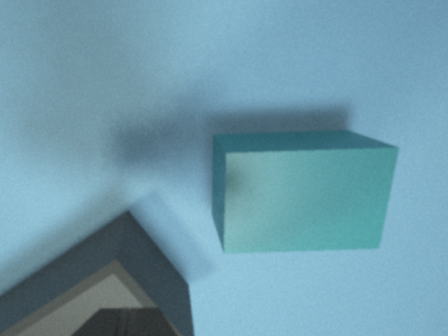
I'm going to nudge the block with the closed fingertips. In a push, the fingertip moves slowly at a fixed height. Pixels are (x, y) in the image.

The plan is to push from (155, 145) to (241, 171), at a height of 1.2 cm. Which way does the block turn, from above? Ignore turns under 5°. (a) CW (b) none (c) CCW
b
